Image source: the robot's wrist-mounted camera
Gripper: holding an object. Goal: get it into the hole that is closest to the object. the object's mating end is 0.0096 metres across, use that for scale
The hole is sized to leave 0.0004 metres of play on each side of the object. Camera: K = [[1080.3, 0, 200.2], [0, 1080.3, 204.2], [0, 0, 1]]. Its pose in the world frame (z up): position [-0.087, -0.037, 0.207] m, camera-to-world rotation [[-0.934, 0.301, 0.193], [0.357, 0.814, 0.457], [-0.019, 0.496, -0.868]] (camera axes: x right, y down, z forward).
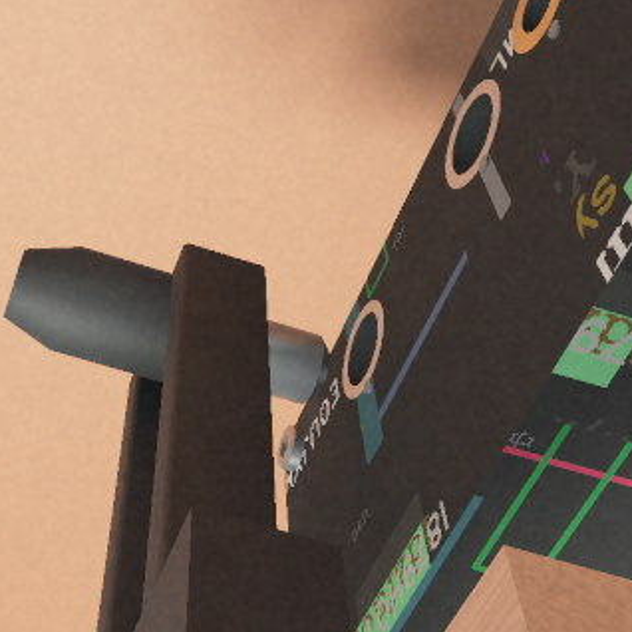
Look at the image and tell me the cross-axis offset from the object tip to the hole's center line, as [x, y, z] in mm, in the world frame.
[-2.0, -2.5, -3.4]

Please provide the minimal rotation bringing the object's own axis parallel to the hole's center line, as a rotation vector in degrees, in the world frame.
[0, 0, 1]

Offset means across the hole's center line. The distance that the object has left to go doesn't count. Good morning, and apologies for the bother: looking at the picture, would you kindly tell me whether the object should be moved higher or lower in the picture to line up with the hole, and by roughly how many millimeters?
Higher, by 5 mm

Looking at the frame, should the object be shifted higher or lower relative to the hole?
Higher

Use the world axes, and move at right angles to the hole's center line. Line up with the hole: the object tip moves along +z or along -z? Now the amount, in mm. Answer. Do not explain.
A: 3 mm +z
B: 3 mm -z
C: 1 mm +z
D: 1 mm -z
B

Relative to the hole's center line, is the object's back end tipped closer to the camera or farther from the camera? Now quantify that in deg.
farther, 0.2°
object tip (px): (320,372)
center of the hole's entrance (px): (362,349)
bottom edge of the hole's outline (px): (353,385)
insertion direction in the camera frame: [0.95, 0.28, 0.14]
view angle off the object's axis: 73.7°
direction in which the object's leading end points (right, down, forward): [0.95, 0.29, 0.14]
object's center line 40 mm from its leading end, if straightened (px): (30,291)
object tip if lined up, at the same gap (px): (326,338)
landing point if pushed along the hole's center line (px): (356,382)
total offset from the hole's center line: 5 mm
